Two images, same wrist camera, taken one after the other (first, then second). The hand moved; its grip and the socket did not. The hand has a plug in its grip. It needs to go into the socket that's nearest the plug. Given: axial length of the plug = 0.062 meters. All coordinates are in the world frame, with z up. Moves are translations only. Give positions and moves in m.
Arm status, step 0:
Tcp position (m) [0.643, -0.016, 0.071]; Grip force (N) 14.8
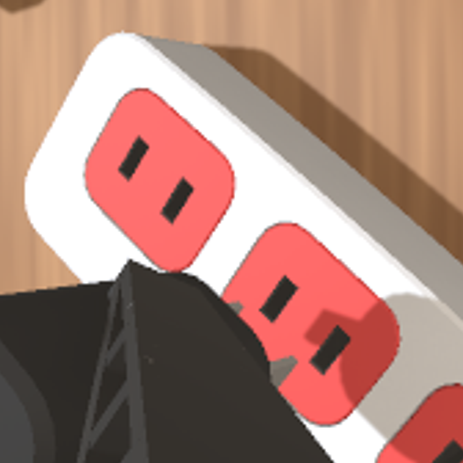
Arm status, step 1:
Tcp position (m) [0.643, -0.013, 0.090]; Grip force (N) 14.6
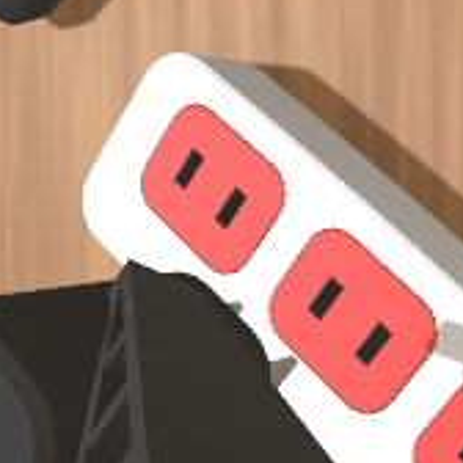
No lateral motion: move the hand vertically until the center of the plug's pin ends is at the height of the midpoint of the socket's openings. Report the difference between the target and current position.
[0.000, 0.000, -0.031]
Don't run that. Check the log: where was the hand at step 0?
[0.643, -0.016, 0.071]
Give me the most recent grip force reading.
14.6 N
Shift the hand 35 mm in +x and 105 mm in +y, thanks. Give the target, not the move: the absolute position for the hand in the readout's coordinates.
[0.678, 0.092, 0.090]
